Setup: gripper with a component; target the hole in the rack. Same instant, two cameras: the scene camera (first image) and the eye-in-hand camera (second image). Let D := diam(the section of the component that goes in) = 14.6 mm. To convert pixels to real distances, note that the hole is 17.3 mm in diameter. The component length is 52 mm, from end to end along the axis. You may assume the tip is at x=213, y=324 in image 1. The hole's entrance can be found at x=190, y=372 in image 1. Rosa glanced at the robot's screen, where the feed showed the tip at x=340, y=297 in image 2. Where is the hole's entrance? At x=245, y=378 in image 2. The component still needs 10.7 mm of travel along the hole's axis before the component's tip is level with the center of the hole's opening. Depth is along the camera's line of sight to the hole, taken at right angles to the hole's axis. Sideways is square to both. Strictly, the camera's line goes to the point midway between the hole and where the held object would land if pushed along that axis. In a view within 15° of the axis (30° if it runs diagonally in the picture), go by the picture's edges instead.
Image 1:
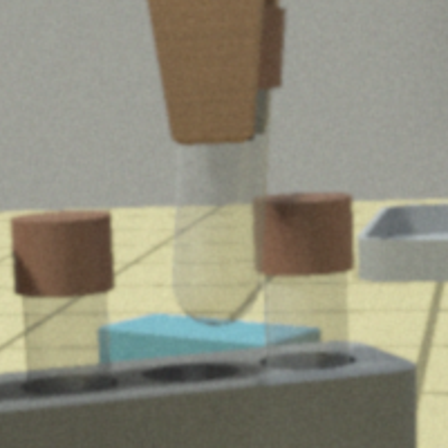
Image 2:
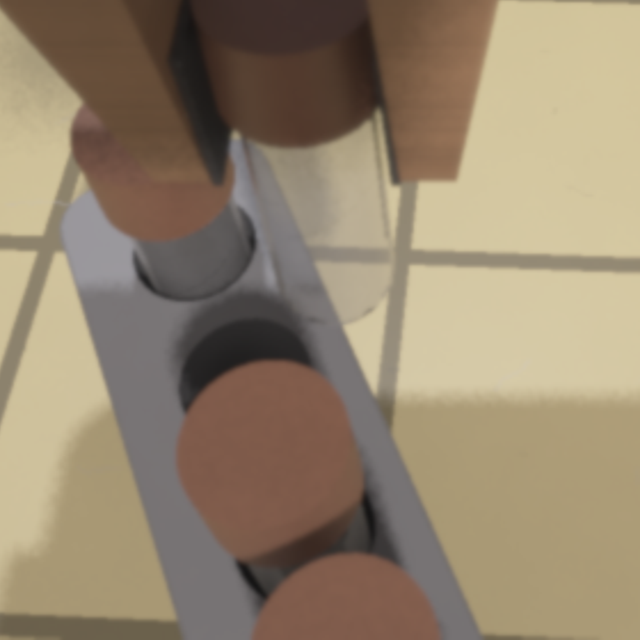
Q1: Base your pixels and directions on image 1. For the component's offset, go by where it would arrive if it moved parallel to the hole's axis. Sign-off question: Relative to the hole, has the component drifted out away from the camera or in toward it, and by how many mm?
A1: In toward the camera, 13.9 mm
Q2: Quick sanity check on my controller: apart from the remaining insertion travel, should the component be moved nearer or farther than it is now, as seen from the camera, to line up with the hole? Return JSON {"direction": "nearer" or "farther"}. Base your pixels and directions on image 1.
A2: {"direction": "farther"}
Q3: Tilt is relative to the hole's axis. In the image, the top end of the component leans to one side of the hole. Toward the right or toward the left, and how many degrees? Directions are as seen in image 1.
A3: Toward the right, 5°
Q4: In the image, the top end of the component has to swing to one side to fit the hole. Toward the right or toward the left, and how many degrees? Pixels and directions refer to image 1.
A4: Toward the left, 5°
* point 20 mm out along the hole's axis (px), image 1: x=185, y=259
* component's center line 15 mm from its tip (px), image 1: x=218, y=235
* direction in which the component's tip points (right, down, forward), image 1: [-0.03, 0.99, 0.16]
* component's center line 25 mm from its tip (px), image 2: x=318, y=173
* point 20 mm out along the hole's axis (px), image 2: x=214, y=307
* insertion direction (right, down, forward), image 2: [0.00, 0.61, 0.79]
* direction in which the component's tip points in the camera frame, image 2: [-0.01, 0.68, 0.73]
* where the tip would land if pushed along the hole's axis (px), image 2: x=350, y=334
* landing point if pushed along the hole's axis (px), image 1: x=216, y=387
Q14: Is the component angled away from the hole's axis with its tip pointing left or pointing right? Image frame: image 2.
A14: left
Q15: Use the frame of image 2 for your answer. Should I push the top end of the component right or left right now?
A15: Left
